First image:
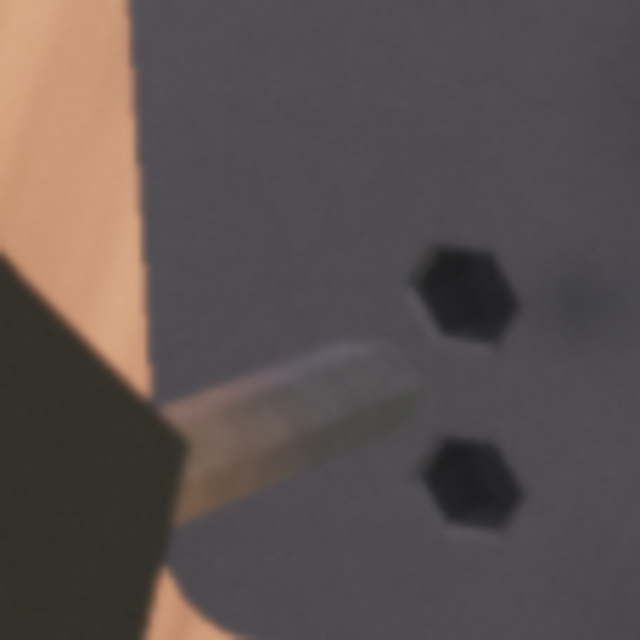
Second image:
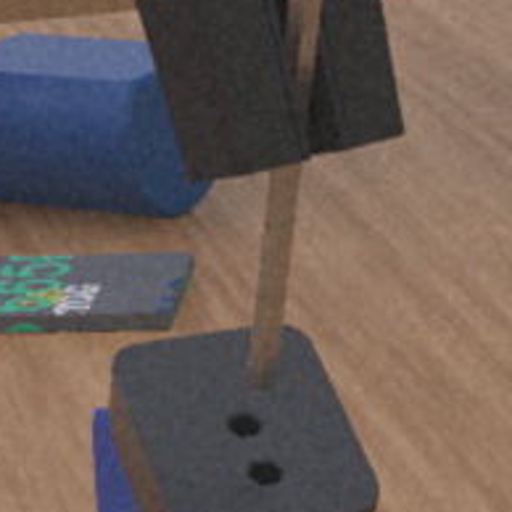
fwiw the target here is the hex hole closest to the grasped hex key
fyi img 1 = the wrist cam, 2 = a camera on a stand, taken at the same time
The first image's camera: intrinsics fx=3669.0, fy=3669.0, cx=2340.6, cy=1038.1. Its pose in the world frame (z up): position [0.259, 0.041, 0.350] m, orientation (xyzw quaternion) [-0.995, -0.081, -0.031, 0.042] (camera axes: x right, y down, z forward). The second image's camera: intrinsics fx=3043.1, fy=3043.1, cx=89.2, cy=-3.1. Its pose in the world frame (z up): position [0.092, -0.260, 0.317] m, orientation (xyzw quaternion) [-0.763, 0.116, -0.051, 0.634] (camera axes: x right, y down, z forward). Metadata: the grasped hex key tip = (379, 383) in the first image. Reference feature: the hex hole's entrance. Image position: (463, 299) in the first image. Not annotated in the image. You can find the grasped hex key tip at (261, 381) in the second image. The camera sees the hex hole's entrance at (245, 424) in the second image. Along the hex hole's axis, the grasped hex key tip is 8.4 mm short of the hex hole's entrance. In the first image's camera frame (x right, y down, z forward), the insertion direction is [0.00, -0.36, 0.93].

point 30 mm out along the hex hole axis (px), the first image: (39, 454)
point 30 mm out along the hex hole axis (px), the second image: (266, 232)
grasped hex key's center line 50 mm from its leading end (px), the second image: (300, 40)
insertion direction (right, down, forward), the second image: [-0.05, 0.81, 0.59]
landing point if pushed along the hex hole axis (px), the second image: (255, 433)
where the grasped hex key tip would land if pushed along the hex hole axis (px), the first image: (480, 343)
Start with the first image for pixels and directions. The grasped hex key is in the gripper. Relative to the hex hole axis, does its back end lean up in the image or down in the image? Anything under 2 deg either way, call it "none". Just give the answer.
none
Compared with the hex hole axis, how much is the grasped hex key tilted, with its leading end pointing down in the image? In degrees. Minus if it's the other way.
0.0
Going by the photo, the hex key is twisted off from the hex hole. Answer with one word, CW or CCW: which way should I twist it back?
CW
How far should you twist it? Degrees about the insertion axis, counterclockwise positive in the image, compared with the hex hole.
-9.1
